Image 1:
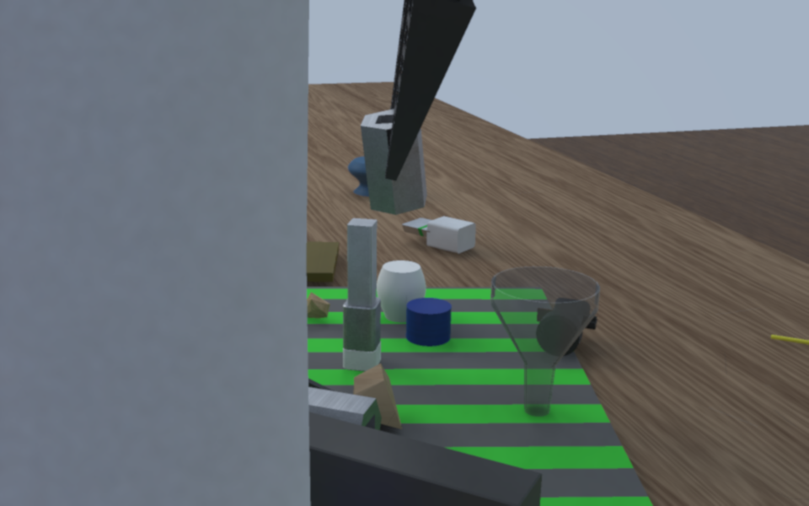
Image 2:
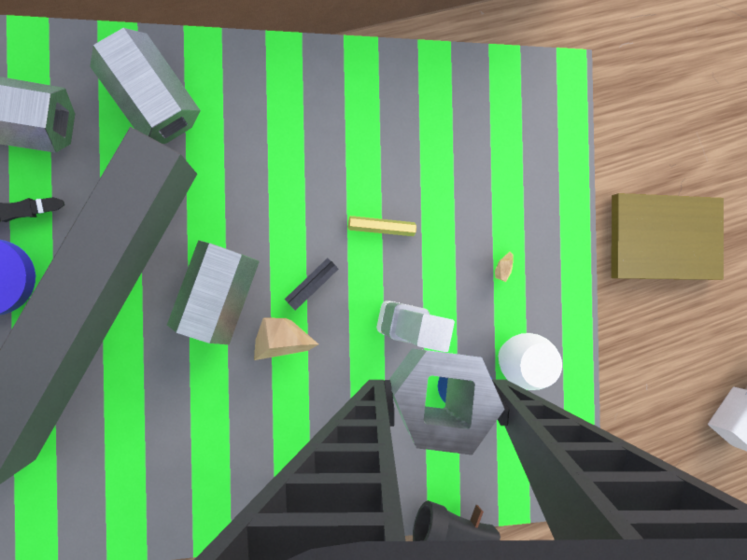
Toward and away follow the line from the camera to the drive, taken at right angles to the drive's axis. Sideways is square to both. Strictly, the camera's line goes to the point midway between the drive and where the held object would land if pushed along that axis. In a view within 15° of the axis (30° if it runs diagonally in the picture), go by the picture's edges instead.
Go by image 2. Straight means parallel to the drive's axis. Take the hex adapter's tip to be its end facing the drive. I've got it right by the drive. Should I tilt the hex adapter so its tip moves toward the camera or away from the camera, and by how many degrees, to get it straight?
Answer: Tip toward the camera, 10°

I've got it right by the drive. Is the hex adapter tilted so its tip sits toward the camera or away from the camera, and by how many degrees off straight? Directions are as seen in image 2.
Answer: Tip away from the camera, 10°

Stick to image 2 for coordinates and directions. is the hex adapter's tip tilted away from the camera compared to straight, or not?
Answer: yes

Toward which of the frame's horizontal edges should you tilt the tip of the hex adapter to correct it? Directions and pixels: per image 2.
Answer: Toward the top edge

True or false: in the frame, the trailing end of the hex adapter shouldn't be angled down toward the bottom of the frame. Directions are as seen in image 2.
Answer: False

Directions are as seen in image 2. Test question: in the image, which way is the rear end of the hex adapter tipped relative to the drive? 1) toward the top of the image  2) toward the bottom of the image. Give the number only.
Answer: 1

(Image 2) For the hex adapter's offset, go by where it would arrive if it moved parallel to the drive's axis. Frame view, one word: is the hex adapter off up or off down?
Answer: down

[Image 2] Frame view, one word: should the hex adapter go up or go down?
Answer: up

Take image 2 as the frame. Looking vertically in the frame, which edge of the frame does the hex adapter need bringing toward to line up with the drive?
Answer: The top edge

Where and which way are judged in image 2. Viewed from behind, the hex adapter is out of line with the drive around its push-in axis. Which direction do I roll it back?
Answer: Clockwise

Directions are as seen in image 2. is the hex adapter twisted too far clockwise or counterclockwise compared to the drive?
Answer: counterclockwise
